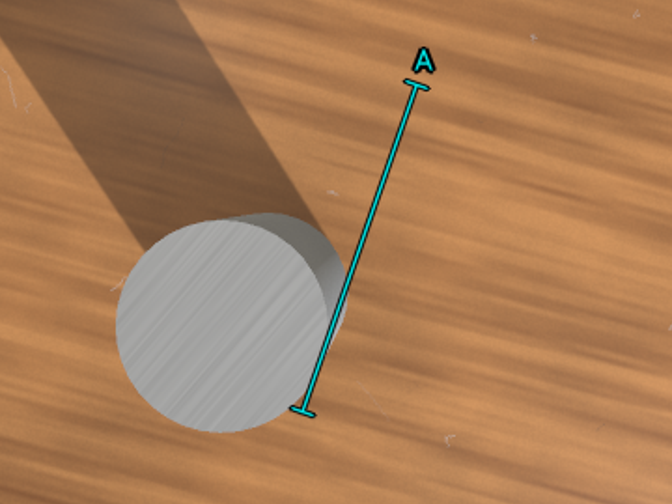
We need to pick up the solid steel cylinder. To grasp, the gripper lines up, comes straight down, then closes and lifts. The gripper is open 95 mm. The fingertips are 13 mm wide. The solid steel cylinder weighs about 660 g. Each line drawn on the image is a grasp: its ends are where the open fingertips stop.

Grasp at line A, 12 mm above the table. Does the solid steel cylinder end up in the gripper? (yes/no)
no
